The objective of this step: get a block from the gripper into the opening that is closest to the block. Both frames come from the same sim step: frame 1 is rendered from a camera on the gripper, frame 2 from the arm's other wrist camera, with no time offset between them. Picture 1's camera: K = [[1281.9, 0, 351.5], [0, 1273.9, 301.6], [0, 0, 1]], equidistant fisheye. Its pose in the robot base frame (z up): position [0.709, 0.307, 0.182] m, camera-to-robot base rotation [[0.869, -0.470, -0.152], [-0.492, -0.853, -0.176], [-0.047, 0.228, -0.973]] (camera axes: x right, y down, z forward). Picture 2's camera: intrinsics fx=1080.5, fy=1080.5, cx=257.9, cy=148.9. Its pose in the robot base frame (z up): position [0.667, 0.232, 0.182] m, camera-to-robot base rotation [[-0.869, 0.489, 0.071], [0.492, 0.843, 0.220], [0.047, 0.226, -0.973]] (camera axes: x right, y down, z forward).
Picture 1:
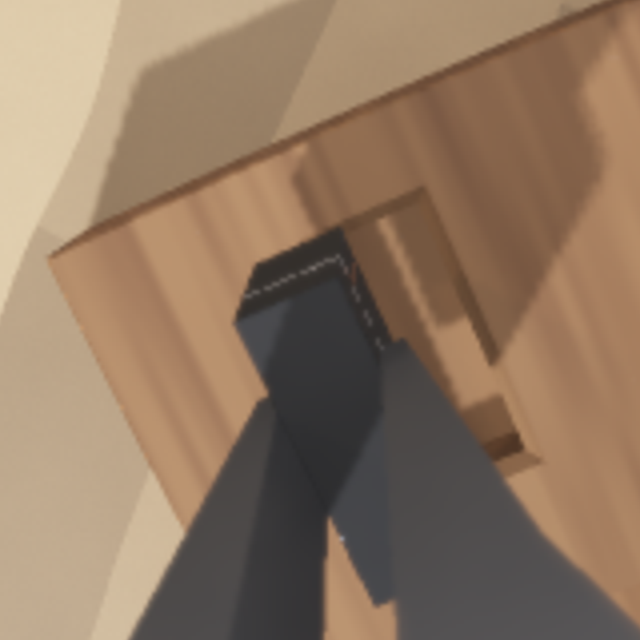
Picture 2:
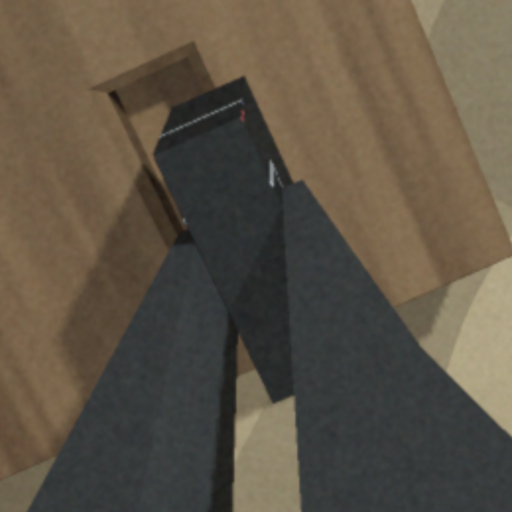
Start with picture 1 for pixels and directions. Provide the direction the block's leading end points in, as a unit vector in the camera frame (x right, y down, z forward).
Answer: [0.00, -0.23, 0.97]
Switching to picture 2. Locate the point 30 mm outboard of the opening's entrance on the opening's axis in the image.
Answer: (196, 246)
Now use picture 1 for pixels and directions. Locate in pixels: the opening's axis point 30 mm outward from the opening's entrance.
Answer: (428, 428)
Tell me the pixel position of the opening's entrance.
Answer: (426, 353)
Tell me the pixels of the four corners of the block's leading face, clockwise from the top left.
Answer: (254, 263), (340, 225), (453, 470), (370, 505)
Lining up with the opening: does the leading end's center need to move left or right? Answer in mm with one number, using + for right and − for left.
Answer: 9
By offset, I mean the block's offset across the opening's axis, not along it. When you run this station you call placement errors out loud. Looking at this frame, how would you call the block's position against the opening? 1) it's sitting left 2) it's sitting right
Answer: 1
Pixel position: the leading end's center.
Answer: (356, 369)
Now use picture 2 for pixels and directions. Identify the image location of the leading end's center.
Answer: (257, 197)
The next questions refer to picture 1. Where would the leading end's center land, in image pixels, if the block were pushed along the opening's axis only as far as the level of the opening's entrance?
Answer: (358, 352)
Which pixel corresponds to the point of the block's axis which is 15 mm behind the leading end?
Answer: (356, 407)
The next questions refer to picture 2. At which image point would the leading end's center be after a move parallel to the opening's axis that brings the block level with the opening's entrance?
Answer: (255, 183)
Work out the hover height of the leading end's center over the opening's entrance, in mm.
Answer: 8
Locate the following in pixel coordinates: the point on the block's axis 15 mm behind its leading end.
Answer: (257, 228)
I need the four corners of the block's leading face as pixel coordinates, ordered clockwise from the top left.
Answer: (171, 107), (244, 75), (340, 284), (270, 314)
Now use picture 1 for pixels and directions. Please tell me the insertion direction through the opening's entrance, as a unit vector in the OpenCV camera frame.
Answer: [0.05, -0.23, 0.97]
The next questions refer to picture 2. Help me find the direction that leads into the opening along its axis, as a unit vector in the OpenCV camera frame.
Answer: [-0.05, -0.23, 0.97]
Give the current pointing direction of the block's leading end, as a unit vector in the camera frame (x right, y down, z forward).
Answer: [0.00, -0.23, 0.97]
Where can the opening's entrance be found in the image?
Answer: (198, 184)
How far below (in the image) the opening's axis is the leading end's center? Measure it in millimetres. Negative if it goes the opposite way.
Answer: 0
